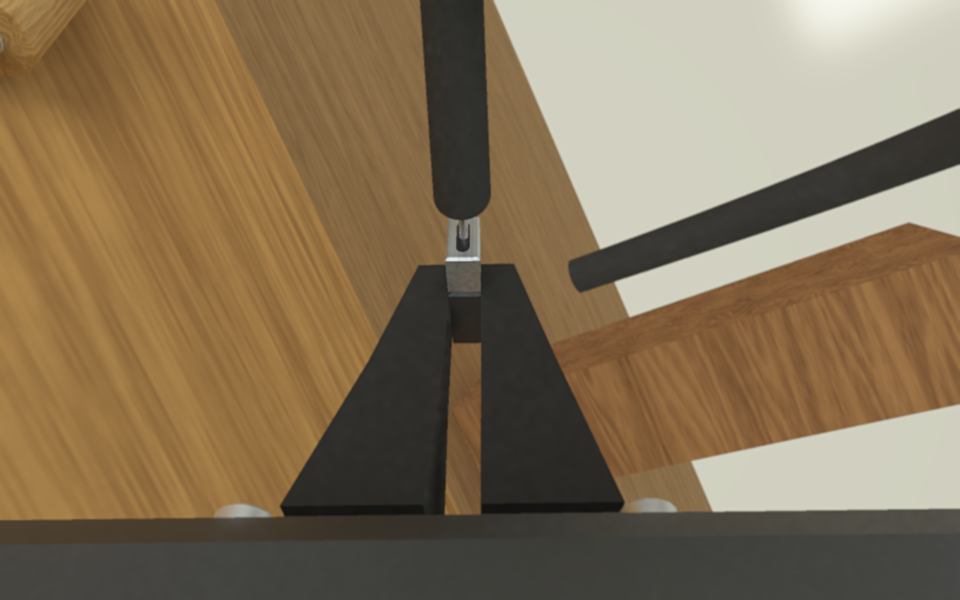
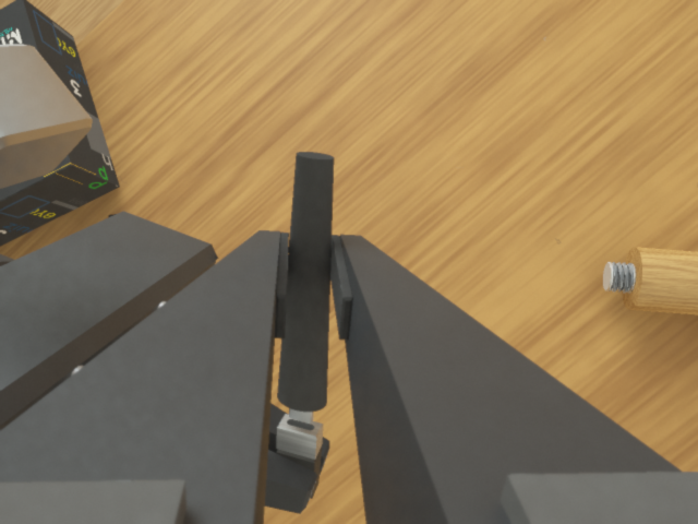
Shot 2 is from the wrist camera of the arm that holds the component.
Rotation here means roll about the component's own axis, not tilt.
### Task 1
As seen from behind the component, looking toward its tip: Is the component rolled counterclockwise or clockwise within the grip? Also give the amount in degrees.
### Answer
clockwise, 21 degrees
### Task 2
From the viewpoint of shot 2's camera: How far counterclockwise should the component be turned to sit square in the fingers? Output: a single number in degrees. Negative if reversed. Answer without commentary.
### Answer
21
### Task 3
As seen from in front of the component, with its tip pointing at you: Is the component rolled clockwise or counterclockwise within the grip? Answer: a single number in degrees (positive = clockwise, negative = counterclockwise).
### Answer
-21
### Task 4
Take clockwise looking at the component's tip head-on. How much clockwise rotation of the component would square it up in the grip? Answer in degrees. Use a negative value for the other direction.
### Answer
21
